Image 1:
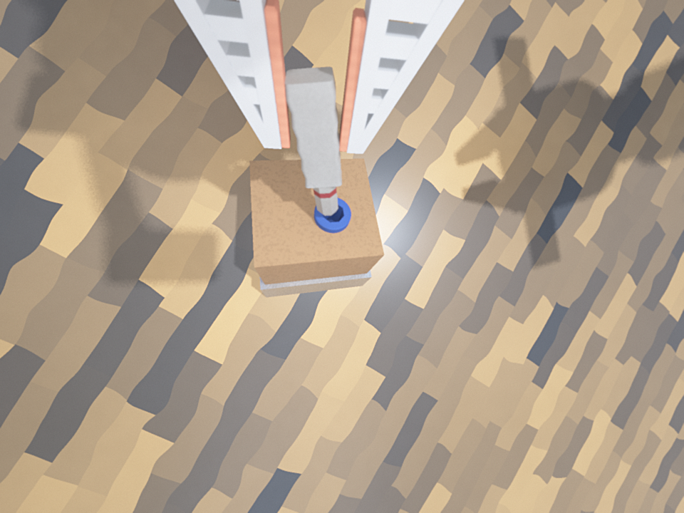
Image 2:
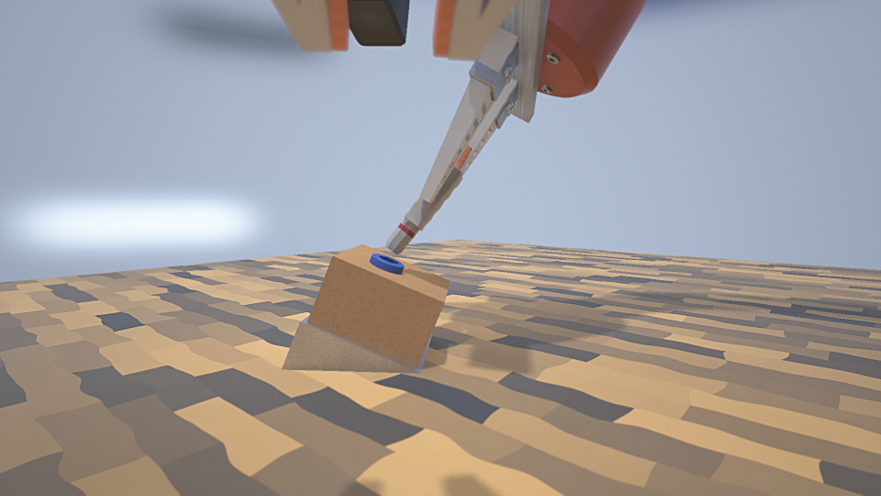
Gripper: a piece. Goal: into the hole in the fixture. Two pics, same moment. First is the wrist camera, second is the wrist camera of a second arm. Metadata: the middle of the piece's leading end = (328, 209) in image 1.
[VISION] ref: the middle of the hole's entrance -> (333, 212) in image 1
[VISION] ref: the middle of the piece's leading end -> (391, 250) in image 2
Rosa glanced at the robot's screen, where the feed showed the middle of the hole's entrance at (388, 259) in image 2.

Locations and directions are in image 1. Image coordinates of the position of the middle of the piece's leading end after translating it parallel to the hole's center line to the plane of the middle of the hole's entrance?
(327, 214)
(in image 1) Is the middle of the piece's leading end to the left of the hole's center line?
Yes
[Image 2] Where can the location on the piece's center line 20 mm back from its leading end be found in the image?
(421, 212)
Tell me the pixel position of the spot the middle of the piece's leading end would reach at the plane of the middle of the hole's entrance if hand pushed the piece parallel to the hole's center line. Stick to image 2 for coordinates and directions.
(388, 258)
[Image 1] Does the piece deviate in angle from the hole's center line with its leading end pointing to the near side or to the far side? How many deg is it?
Near side, 12°
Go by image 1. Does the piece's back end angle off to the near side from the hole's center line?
No
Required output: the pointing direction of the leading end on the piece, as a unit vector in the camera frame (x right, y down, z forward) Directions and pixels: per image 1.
[0.05, 0.55, 0.84]
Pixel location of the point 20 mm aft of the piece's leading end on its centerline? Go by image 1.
(321, 162)
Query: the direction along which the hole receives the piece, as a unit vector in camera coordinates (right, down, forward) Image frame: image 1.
[-0.15, 0.32, 0.93]
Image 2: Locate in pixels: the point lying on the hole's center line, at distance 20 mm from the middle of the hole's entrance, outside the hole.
(406, 214)
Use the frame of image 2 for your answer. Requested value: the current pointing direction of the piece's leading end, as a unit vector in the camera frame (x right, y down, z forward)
[-0.62, 0.78, -0.04]
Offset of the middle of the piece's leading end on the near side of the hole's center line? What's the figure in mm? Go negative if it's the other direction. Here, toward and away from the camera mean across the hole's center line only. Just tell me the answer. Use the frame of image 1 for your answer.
+1.5
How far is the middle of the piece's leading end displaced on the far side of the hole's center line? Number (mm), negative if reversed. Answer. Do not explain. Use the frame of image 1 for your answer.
-1.5
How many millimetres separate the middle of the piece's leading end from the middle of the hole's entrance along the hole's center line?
3.6 mm
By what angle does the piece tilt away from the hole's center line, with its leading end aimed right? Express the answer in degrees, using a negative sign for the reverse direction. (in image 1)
+14
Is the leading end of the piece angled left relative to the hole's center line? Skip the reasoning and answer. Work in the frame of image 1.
No
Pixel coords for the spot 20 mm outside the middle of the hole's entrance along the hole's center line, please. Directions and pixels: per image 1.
(340, 180)
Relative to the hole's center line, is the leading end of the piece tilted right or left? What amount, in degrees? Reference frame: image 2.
Left, 17°
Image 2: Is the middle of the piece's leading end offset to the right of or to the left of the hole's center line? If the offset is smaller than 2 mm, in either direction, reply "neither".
neither
